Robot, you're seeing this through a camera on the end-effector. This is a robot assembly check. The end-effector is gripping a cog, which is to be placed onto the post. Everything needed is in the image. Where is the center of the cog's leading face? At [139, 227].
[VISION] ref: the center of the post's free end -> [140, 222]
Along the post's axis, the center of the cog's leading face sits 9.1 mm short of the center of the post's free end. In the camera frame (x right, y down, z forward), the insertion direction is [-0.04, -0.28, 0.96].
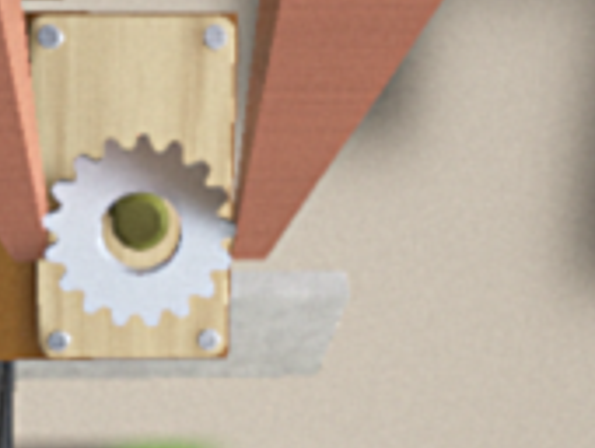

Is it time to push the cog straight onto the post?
No. Swing the cog's tail end 2.4° right and 2.1° up in the image, pivoting on its leading end. Then guide it straight on.

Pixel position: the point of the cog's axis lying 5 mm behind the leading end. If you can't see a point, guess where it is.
[139, 232]

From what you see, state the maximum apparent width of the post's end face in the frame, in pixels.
43

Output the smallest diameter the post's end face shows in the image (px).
42

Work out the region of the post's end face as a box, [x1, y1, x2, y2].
[119, 200, 161, 243]

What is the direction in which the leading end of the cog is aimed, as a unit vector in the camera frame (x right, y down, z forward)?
[0.00, -0.32, 0.95]

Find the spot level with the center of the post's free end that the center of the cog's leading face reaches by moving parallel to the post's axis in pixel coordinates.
[137, 222]

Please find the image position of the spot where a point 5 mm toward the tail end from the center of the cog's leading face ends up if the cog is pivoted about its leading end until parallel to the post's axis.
[140, 231]
